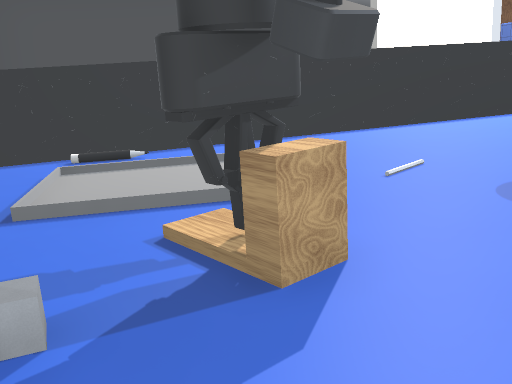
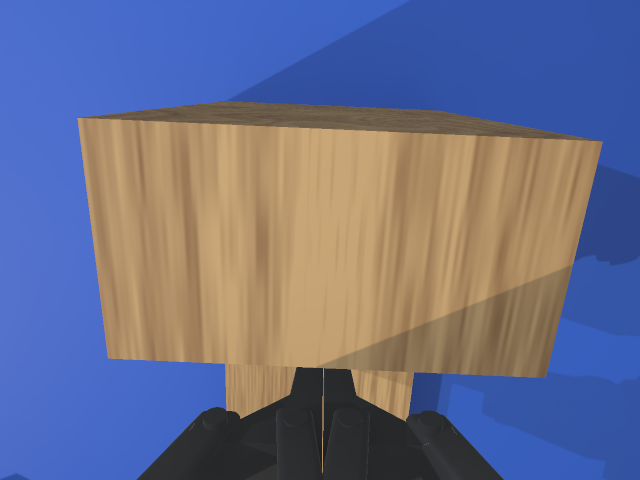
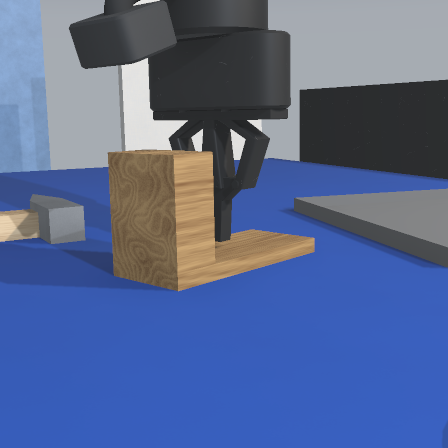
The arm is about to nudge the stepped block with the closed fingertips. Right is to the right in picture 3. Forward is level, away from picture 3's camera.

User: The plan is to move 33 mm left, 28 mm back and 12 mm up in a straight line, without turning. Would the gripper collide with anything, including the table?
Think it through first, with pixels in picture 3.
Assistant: Path of the gripper's tip: (219, 239) to (160, 229)
Height above the table: 15 mm to 27 mm
After 26 mm, a finger hits the stepped block at (148, 172).
Answer: Yes.
